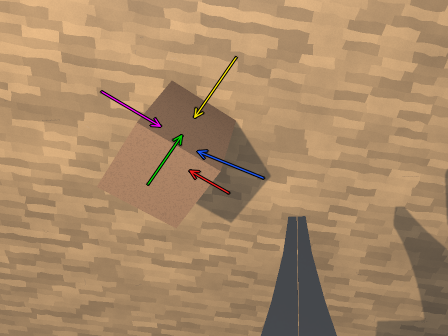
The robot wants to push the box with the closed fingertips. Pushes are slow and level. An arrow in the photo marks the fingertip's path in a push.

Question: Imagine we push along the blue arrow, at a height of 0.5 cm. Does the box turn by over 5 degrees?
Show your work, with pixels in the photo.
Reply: The push goes from [263, 178] to [198, 151].
In the photo, it goes mostly left.
The center of mass is at [173, 150]. Projected to the push's height, it's at [185, 129].
The push's line passes below the center of mass.
Pushing left, below the center of mass, turns it clockwise.
Answer: Yes.
